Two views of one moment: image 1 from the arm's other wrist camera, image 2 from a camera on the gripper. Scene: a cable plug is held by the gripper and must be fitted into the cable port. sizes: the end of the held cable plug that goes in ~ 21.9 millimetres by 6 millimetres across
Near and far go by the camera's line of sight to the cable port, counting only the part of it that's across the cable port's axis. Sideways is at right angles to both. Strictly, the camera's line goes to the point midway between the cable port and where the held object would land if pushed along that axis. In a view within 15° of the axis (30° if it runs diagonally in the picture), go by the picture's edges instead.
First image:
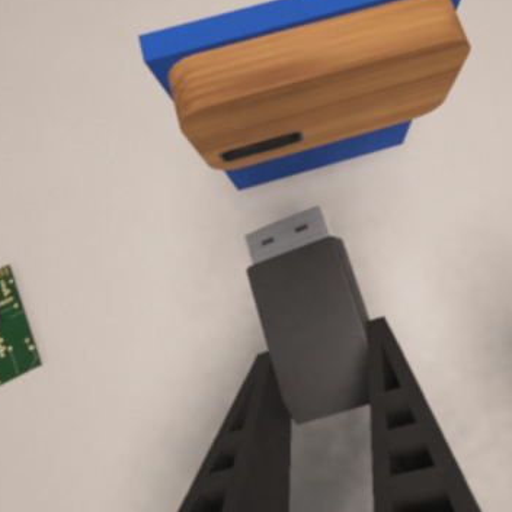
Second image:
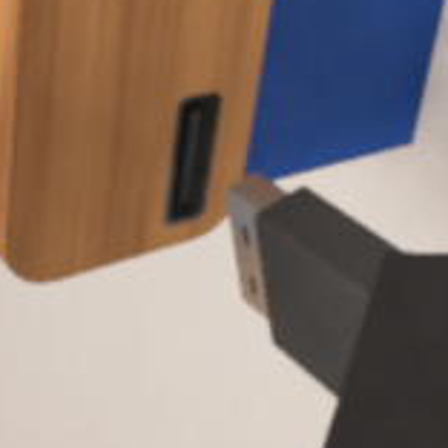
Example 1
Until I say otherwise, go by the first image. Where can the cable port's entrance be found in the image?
(261, 147)
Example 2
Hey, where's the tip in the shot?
(284, 221)
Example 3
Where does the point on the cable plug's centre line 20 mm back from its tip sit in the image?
(307, 295)
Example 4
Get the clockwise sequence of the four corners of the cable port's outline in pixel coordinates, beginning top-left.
(220, 153), (298, 132), (300, 140), (226, 161)
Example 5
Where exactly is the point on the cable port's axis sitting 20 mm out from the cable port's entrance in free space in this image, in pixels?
(279, 212)
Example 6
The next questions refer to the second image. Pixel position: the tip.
(249, 237)
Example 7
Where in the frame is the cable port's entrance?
(192, 160)
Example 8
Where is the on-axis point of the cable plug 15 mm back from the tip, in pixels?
(316, 288)
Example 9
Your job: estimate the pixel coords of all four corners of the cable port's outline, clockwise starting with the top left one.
(183, 102), (217, 96), (200, 213), (167, 223)
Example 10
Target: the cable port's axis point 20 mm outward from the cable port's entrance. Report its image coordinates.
(264, 217)
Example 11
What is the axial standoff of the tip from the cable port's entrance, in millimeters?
24
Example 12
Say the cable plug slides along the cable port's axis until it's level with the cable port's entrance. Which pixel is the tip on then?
(159, 163)
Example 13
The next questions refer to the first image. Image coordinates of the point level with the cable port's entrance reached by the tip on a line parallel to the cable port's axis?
(260, 138)
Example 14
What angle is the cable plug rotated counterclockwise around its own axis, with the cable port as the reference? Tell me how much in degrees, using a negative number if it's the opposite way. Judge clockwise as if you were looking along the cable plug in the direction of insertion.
17
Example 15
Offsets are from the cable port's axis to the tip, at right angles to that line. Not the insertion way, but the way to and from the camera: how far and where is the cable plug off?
6 mm too close to the camera
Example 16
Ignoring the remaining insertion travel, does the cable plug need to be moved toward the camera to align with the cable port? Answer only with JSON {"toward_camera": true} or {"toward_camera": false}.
{"toward_camera": false}
